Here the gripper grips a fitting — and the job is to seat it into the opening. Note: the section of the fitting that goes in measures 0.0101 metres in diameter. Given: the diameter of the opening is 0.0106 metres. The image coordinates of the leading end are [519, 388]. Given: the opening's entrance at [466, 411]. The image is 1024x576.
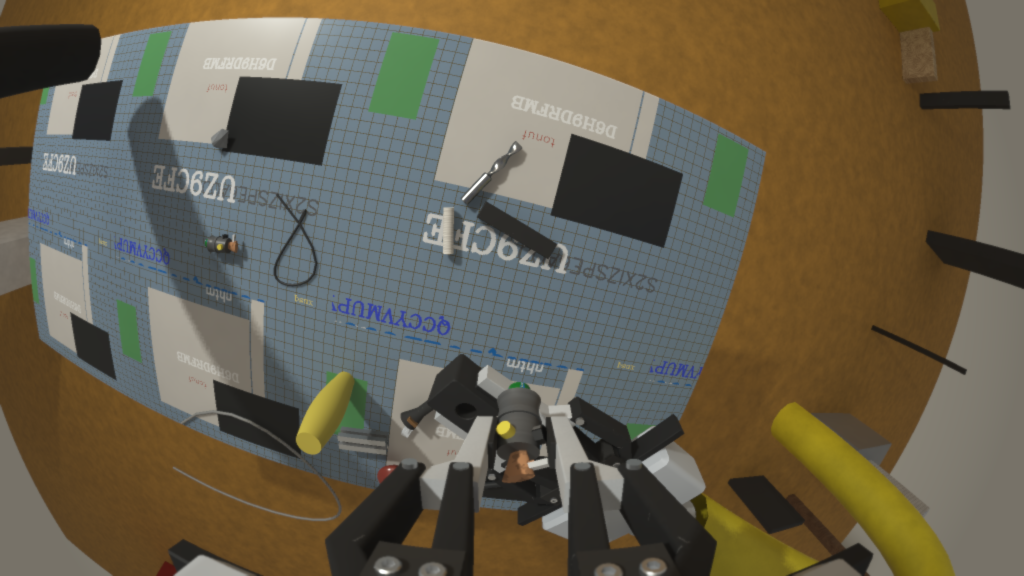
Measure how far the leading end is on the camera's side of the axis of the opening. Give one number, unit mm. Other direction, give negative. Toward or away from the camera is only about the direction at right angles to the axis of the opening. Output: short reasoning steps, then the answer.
Leading end at [519, 388], opening at [466, 411]
Gap along the axis ≈ 6.6 mm
Pushed straight in, it lands at [519, 380]
Its miss has a component of 38.3 px nearer to the camera
Scale that way ≈ 1.58 px/mm
Offset = 38.3 / 1.58 = 24.2 mm
Answer: 24.2

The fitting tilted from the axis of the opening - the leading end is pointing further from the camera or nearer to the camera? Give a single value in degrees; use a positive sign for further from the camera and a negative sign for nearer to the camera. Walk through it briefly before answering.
Leading end at [519, 388]
30 mm back along its center line: [518, 445]
If it were straight, that would be at [517, 436]
The difference has a component of 10.8 px further from the camera
At about 1.74 px/mm, that's 10.8 / 1.74 = 6.2 mm
Its tail end leans asin(6.2 / 30) = 12° that way, so its leading end points nearer to the camera
Answer: -12

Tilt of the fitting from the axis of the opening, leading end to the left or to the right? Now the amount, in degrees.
3° left

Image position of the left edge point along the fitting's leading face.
[508, 387]

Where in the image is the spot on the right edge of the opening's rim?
[476, 413]

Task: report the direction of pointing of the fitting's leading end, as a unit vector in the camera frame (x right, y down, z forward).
[0.02, -0.58, 0.82]

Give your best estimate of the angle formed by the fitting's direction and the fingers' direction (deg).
36

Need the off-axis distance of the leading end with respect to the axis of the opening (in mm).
33.8
